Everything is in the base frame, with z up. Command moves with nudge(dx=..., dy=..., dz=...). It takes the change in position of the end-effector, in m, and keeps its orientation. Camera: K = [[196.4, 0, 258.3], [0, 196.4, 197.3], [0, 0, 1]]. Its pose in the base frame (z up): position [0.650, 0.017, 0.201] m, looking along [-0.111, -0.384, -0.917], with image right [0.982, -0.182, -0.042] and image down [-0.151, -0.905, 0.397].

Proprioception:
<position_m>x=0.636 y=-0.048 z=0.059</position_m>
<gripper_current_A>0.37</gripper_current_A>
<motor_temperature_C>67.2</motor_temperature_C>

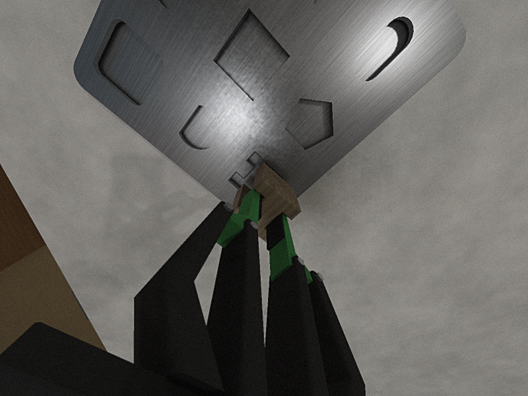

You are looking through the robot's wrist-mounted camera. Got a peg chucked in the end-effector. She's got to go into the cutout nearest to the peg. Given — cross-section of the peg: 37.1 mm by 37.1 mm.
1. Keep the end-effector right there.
nudge(dx=0.000, dy=0.000, dz=0.000)
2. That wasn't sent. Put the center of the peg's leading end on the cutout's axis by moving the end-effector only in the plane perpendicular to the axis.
nudge(dx=-0.008, dy=0.006, dz=0.000)
